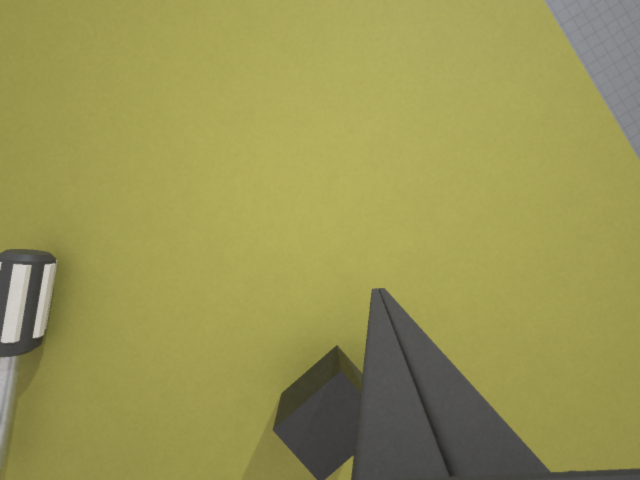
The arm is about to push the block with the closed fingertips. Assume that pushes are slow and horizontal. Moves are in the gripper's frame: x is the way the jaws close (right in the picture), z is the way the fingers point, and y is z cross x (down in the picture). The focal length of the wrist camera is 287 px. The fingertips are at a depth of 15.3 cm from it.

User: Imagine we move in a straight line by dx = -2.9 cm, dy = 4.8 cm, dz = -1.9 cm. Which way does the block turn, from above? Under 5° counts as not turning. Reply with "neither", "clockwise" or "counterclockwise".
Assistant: counterclockwise
